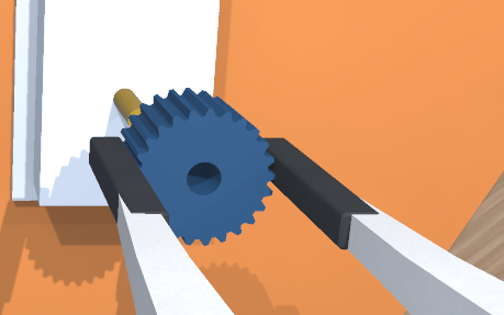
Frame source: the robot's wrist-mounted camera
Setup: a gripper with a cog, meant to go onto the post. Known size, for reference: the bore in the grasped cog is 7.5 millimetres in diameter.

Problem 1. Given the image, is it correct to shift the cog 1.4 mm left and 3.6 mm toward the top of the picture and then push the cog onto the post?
Not yet. That move goes the wrong way. Shift the cog 1.4 mm left and 3.6 mm toward the bottom of the picture. Then push it straight on.

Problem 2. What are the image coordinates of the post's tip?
(140, 120)

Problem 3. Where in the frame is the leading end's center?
(181, 151)

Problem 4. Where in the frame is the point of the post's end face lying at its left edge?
(128, 120)

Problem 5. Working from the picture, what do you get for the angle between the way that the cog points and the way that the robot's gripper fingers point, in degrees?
0

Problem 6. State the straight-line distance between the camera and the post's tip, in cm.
22.7 cm

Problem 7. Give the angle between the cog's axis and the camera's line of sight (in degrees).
25

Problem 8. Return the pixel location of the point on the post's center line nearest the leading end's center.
(174, 166)

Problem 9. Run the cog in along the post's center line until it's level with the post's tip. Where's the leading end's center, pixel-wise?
(145, 107)

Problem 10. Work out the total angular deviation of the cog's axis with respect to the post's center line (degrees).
0
